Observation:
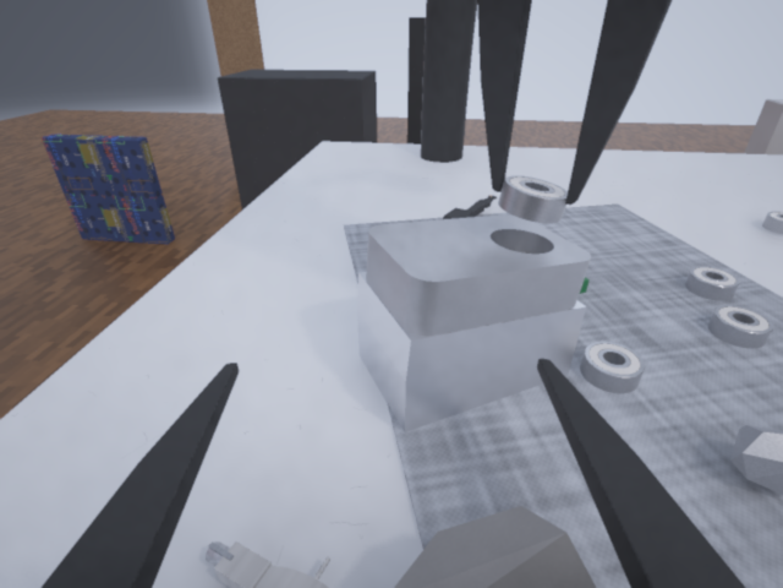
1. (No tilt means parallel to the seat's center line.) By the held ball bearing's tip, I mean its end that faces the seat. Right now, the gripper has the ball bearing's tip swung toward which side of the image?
Left
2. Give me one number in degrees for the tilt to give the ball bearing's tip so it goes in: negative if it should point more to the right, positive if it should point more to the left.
-5°
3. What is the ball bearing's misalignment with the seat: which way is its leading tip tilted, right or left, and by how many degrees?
Left, 5 degrees
